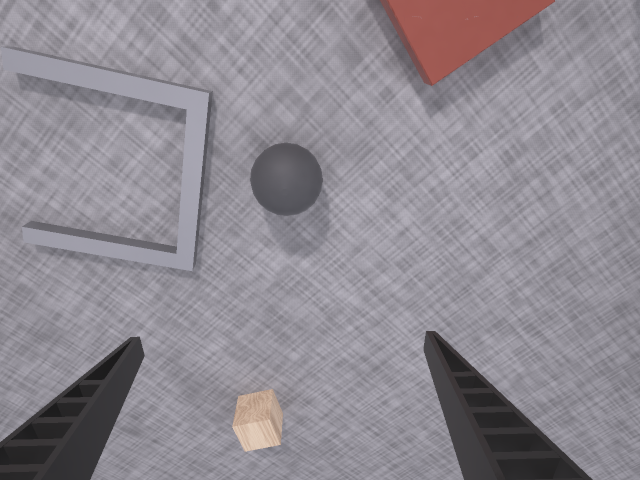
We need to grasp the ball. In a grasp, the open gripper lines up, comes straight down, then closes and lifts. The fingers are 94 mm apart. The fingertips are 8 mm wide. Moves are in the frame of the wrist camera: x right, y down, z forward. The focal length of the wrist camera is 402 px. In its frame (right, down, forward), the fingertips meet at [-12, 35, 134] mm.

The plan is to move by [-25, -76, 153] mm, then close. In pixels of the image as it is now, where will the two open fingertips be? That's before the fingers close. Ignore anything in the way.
[201, 183] and [333, 181]

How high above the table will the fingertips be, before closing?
33 mm

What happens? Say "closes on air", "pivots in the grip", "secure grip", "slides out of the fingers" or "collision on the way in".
secure grip

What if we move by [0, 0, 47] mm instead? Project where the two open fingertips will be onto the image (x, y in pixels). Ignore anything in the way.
[189, 318] and [397, 314]

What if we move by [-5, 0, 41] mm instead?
[173, 321] and [389, 317]

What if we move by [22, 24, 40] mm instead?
[234, 377] and [451, 372]

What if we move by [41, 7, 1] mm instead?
[265, 365] and [543, 359]

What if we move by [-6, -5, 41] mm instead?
[169, 310] and [386, 306]
